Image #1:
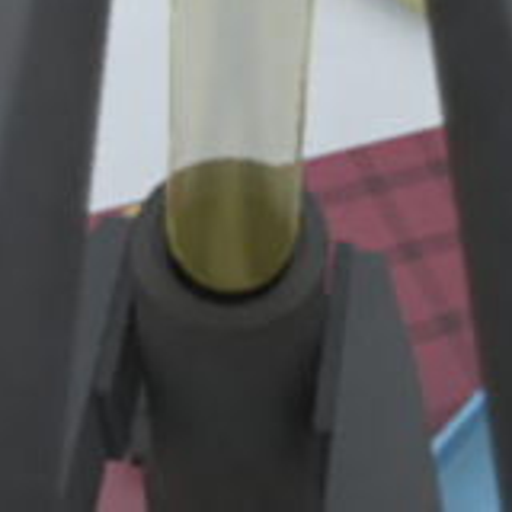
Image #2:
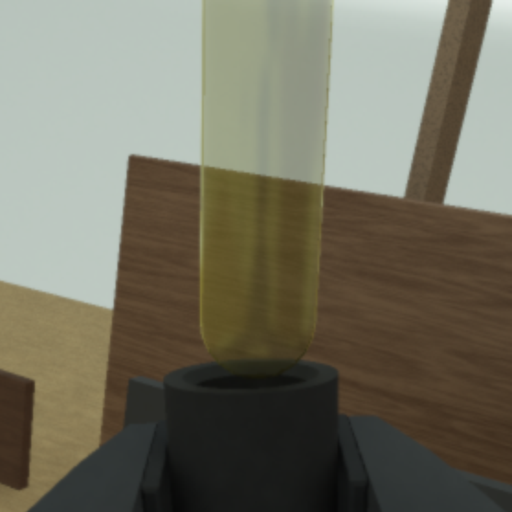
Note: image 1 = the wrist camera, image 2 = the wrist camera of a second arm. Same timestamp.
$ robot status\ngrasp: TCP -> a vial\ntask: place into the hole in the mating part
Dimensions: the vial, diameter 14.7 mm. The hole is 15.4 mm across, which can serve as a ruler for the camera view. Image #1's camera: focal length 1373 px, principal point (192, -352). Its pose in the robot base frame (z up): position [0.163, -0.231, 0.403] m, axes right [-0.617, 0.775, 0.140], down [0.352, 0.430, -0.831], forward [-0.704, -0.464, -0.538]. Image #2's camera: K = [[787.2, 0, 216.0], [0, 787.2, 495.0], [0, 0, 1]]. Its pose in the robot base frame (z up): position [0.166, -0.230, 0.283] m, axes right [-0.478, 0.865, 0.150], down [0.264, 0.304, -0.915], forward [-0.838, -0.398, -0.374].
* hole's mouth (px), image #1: (228, 237)
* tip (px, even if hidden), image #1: (229, 260)
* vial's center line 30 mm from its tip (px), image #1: (238, 70)
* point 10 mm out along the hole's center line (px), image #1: (225, 178)
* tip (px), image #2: (255, 377)
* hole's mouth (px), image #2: (250, 374)
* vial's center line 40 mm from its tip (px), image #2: (267, 25)
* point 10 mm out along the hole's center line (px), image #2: (247, 297)
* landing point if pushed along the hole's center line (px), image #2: (255, 379)
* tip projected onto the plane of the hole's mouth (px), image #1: (230, 262)
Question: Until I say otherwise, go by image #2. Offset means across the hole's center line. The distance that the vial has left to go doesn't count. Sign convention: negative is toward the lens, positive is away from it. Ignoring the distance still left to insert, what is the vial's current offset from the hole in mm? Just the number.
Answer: -3.2
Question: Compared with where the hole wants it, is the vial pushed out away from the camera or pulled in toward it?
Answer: Pulled in
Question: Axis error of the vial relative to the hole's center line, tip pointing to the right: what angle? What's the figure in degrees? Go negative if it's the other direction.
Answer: -3
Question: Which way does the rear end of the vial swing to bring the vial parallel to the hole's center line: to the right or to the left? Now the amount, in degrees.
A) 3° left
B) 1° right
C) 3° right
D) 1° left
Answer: A
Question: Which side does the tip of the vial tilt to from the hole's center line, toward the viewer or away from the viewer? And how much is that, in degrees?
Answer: toward, 1°
